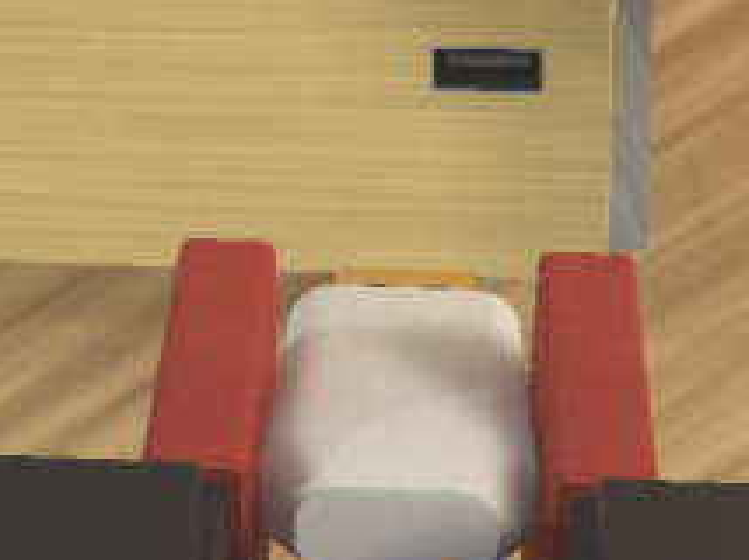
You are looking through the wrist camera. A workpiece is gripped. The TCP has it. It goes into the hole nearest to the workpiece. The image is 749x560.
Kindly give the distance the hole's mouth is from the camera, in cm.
23.9 cm
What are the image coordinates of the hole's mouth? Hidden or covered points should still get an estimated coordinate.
(487, 69)
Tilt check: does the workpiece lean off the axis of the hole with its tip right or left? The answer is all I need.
left
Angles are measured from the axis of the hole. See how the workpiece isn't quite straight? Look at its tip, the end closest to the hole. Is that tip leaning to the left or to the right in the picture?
Left
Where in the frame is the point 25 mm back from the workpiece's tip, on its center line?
(402, 393)
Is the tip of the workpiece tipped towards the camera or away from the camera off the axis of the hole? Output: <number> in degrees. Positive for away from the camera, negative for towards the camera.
+6
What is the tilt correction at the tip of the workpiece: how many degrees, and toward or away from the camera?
6° toward the camera
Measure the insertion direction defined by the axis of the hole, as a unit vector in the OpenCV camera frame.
[0.12, -0.28, 0.95]
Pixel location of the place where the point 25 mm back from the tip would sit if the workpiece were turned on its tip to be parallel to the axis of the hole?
(368, 419)
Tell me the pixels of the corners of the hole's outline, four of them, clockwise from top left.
(433, 48), (541, 50), (541, 91), (433, 89)
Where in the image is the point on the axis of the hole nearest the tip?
(433, 272)
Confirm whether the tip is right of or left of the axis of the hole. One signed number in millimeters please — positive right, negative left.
-1.9
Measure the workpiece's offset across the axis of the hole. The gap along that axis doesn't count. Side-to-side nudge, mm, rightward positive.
1.9 mm
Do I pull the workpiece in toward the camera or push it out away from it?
Pull it in toward the camera, 2.6 mm.
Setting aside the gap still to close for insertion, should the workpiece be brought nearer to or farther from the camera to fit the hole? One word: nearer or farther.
nearer
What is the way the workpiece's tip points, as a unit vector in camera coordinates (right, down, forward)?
[0.02, -0.20, 0.98]
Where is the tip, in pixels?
(405, 292)
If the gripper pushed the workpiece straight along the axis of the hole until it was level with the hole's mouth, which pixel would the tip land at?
(465, 85)
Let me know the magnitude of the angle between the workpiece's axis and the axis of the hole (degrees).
8
